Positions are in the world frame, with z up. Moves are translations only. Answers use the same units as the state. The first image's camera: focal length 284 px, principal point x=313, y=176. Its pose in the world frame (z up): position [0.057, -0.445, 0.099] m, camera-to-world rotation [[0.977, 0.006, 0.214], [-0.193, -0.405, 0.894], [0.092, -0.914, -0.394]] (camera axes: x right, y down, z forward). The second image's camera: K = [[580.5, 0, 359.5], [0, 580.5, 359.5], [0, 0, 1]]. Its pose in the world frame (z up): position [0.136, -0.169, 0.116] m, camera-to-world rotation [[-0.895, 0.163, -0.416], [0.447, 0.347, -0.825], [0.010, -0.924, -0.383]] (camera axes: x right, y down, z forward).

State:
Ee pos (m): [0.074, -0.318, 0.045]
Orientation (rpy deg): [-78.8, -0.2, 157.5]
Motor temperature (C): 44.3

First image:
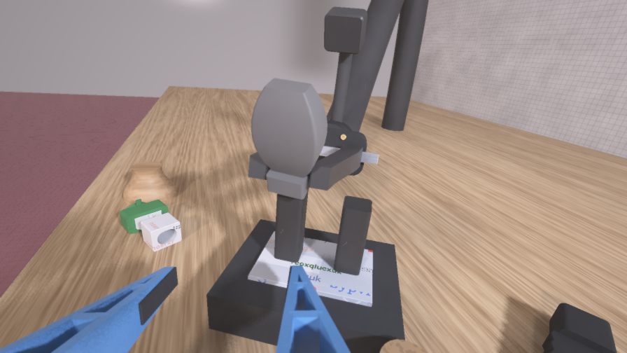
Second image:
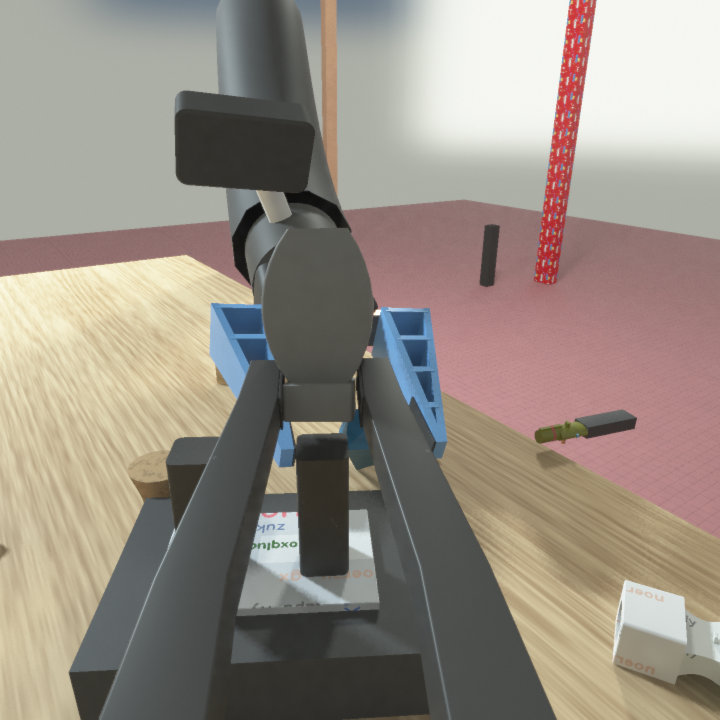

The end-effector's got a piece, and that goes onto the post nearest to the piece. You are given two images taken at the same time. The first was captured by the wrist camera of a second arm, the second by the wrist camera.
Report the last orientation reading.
[-78.8, -0.2, 157.5]

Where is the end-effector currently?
[0.074, -0.318, 0.045]

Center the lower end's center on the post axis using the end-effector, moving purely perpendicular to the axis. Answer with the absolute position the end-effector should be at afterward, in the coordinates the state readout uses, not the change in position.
[0.076, -0.314, 0.045]

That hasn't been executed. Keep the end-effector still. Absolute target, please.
[0.074, -0.318, 0.045]
